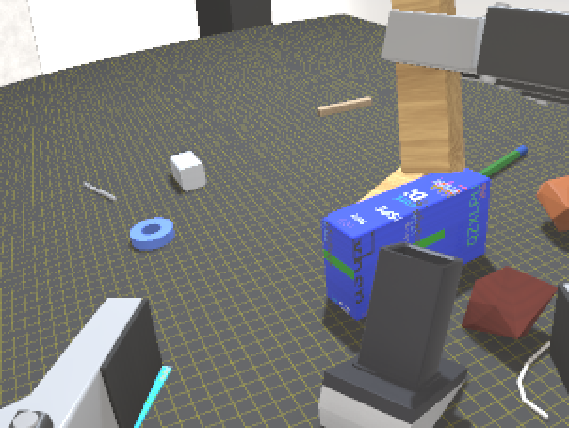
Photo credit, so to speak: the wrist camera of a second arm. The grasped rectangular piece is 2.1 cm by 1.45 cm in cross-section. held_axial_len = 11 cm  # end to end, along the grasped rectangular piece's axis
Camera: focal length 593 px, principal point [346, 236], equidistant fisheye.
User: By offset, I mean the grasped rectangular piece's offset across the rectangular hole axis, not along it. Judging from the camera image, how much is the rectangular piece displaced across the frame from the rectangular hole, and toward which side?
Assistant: 1.9 mm toward the left
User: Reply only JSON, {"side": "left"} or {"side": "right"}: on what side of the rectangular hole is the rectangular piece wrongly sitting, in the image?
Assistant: {"side": "left"}
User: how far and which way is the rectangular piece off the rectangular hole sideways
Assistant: 1.9 mm left
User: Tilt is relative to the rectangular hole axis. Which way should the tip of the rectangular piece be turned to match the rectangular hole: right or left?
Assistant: Left
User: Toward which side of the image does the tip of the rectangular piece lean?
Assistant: Right
